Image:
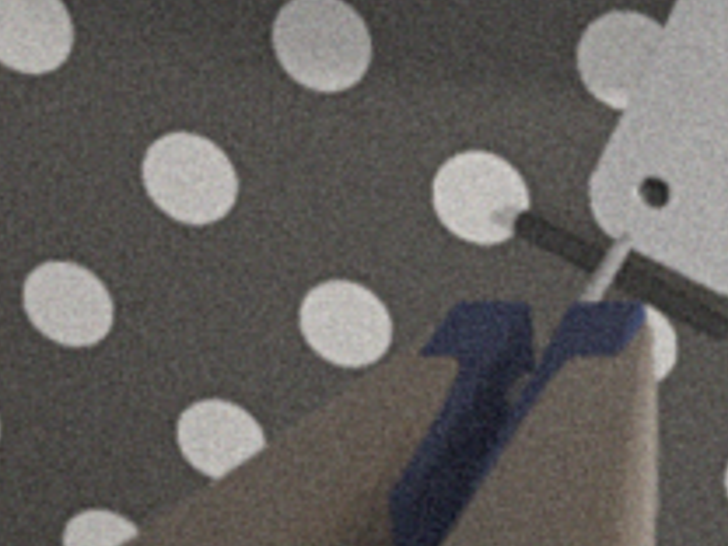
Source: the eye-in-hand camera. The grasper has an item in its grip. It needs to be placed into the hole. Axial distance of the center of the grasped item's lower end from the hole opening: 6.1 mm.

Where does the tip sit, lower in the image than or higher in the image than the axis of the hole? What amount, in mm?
3.0 mm lower

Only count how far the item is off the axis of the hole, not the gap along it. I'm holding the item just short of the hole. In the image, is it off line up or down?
down

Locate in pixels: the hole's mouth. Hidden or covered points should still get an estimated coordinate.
(653, 192)

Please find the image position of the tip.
(630, 231)

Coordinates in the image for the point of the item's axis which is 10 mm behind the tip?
(611, 263)

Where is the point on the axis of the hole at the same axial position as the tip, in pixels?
(643, 209)

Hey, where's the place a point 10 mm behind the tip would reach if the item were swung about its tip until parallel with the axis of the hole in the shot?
(610, 262)

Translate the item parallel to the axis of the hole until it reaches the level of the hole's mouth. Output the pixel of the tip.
(641, 214)
